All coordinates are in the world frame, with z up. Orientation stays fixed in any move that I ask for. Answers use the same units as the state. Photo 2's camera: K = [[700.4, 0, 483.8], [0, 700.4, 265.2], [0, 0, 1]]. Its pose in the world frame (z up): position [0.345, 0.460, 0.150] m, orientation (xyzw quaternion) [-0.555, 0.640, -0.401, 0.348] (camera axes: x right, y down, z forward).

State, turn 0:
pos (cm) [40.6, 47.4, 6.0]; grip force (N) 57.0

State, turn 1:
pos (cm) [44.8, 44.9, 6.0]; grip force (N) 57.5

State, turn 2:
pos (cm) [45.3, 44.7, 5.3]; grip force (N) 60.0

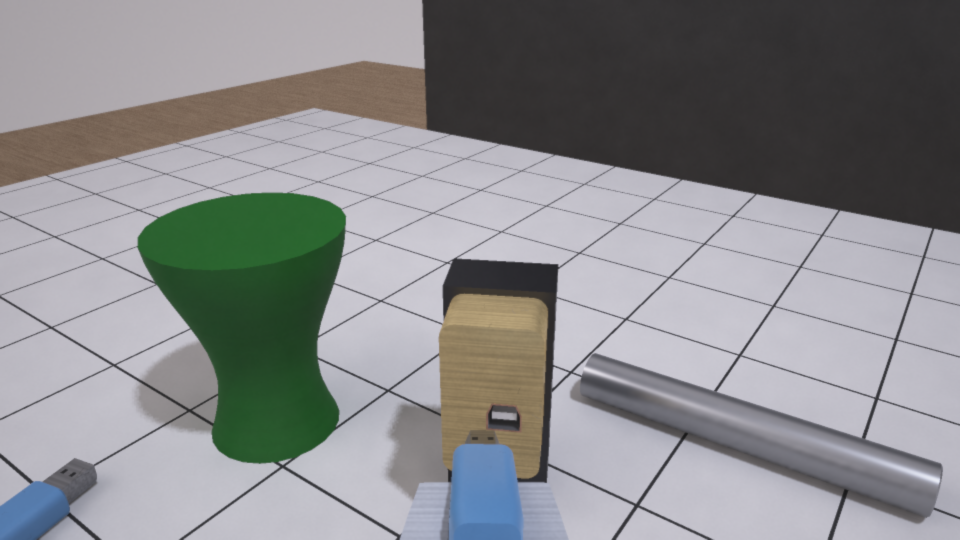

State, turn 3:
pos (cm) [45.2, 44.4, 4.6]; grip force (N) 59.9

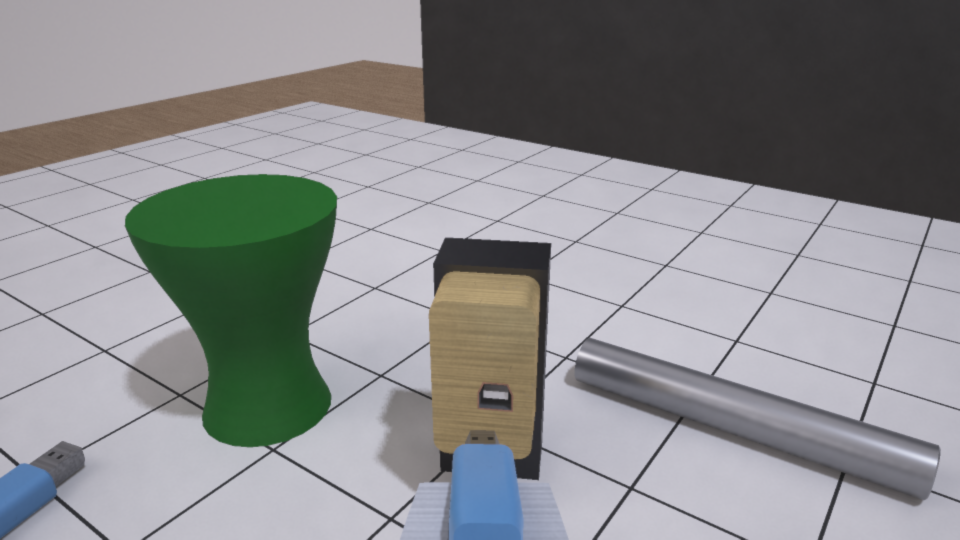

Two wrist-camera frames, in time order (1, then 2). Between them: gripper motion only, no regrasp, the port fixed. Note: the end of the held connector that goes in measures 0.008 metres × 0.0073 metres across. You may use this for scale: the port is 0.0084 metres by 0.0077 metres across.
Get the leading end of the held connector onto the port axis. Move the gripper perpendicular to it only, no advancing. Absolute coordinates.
[45.2, 44.3, 4.7]
